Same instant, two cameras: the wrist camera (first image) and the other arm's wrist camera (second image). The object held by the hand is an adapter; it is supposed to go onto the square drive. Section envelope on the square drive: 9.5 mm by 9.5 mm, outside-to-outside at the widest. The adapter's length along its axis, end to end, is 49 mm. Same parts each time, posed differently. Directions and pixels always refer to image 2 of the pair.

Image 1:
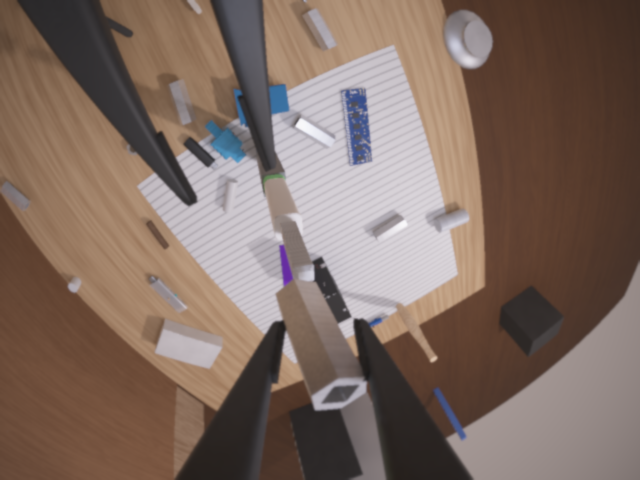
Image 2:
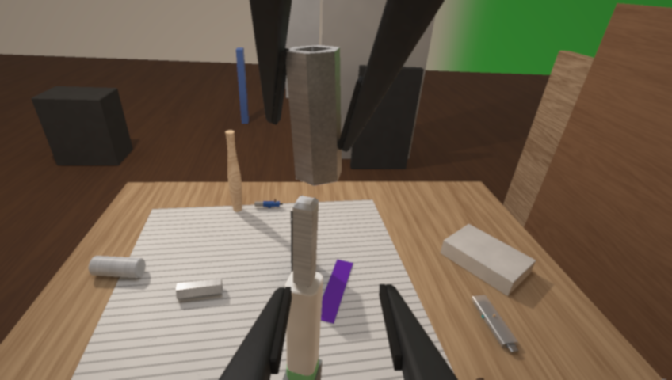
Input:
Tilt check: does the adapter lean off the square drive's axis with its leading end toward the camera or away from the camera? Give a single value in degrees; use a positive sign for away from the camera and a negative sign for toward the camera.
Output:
-2

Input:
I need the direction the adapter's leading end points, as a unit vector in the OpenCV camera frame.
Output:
[0.02, 0.87, 0.49]

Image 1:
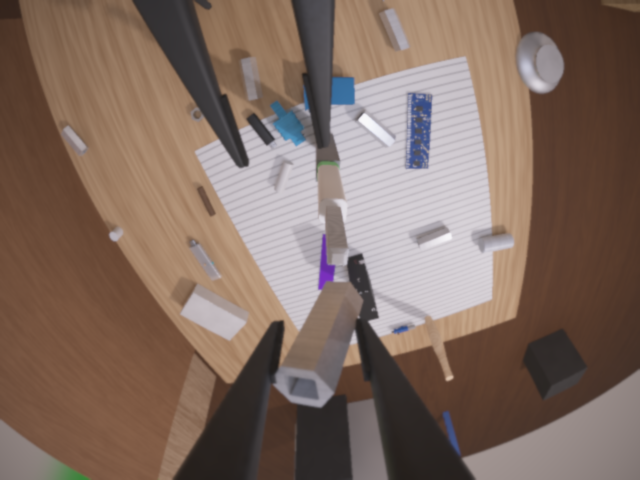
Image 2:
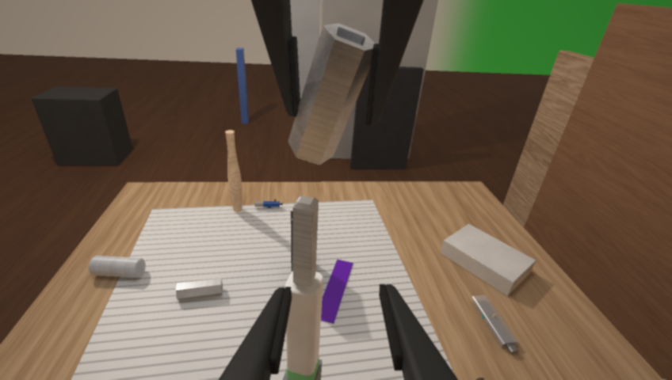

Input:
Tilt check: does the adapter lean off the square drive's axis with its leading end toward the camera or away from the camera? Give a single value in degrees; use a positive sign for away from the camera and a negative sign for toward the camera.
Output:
12

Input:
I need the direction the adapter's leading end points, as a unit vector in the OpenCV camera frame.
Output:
[-0.32, 0.70, 0.63]

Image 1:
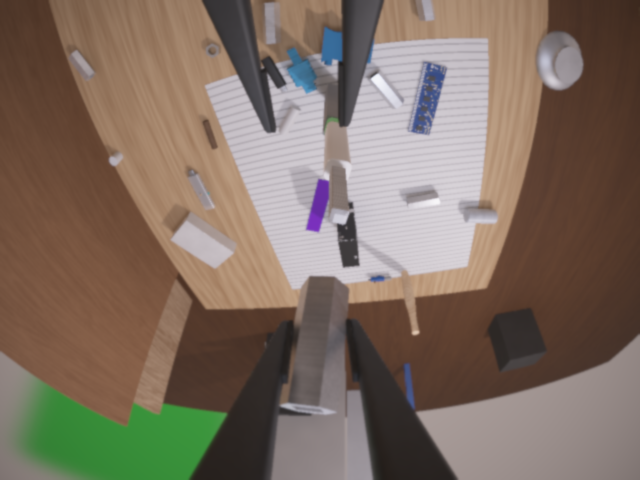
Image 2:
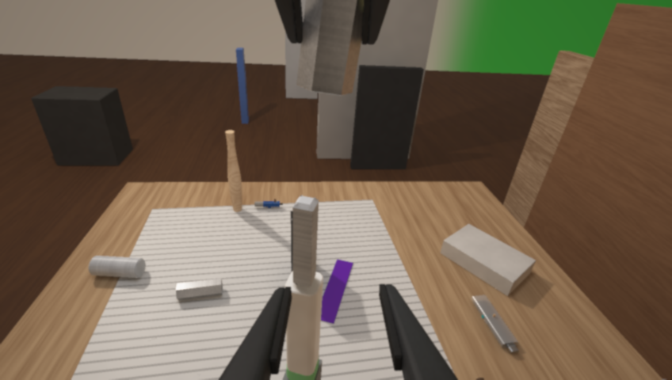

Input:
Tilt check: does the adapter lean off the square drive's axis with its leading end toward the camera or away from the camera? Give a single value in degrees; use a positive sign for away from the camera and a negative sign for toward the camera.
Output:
-6

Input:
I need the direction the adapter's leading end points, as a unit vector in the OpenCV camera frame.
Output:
[-0.16, 0.89, 0.42]
